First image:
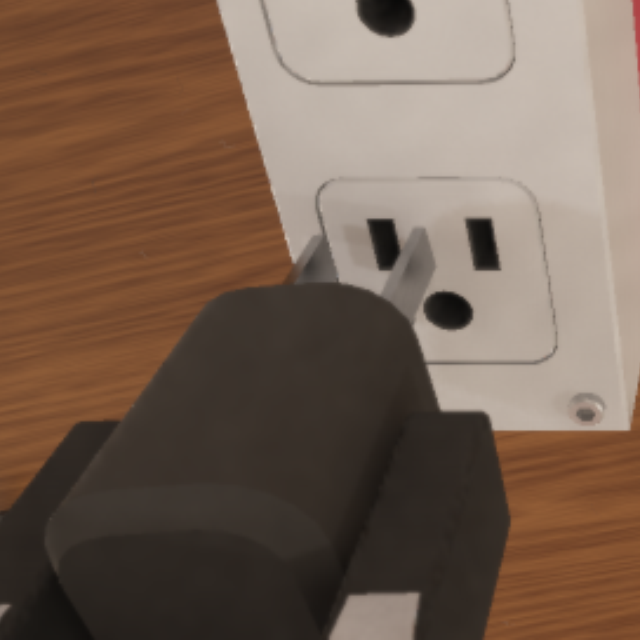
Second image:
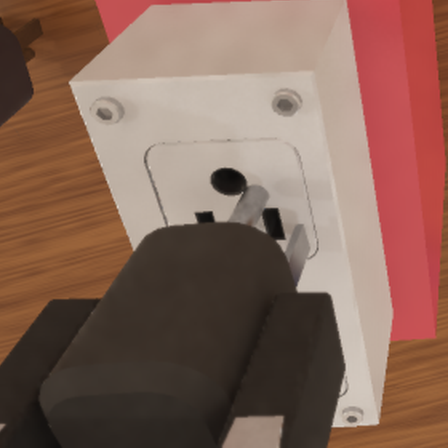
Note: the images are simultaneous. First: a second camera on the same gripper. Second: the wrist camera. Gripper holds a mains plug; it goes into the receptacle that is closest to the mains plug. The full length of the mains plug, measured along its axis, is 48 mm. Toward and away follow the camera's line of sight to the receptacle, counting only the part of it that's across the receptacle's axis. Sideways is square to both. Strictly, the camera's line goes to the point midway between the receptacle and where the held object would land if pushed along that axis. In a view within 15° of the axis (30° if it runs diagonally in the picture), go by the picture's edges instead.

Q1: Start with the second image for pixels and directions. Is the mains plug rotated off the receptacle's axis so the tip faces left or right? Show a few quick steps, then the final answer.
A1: Tip at (265, 217)
30 mm back along its center line: (203, 349)
If it were straight, that would be at (211, 350)
The difference has a component of 7.8 px left
At about 6.82 px/mm, that's 7.8 / 6.82 = 1.1 mm
Its rear end leans asin(1.1 / 30) = 2° that way, so its tip points right
Answer: Right
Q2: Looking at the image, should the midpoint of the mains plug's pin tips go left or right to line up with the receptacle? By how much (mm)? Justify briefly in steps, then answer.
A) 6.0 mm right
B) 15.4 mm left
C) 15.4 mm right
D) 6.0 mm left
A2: Tip at (265, 217), receptacle at (235, 206)
Gap along the axis ≈ 2.4 mm
Pushed straight in, it lands at (268, 209)
Its miss has a component of 31.8 px right
Scale that way ≈ 5.33 px/mm
Offset = 31.8 / 5.33 = 6.0 mm
Answer: D
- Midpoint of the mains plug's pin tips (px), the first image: (386, 280)
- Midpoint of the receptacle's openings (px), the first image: (441, 276)
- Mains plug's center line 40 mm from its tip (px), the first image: (248, 561)
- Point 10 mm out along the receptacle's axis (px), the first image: (415, 328)
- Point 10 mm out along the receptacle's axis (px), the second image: (217, 242)
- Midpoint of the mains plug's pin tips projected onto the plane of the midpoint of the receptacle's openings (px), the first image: (393, 269)
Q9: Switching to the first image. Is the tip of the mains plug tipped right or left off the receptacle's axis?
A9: Left
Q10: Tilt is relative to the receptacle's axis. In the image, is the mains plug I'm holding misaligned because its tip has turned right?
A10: No
